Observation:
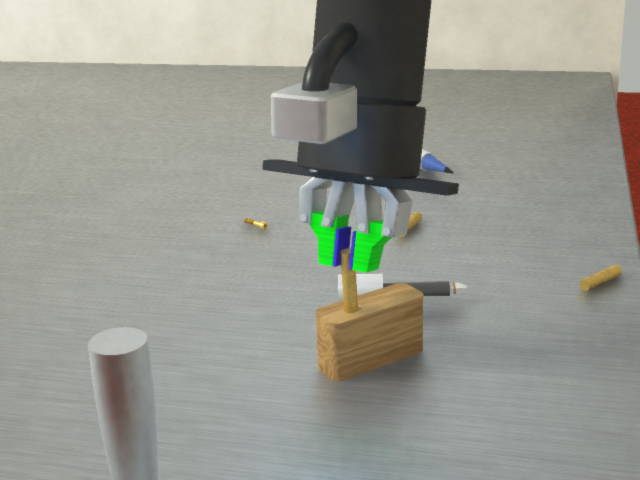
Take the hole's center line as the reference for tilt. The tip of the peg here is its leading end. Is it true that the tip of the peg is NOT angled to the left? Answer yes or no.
yes
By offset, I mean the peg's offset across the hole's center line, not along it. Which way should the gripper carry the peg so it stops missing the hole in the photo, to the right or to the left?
It should carry it to the right.
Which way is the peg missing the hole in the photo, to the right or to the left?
It's missing it to the left.
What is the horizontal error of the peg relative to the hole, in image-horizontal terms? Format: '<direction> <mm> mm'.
left 1.4 mm
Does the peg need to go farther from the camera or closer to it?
Farther from the camera, by 3.4 mm.
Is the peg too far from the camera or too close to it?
Too close to the camera, by 3.4 mm.
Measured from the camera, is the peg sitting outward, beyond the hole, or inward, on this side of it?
Inward
